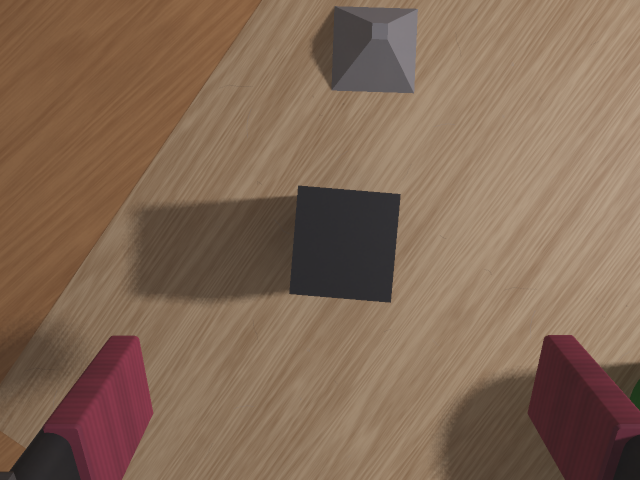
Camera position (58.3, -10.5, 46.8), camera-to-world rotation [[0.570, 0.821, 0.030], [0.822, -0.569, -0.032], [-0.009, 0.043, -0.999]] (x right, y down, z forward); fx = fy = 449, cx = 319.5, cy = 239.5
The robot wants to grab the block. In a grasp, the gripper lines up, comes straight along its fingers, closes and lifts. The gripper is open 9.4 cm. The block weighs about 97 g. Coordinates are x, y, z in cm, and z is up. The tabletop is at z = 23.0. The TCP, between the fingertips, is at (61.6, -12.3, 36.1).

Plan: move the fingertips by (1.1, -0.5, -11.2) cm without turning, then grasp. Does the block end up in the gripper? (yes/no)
no
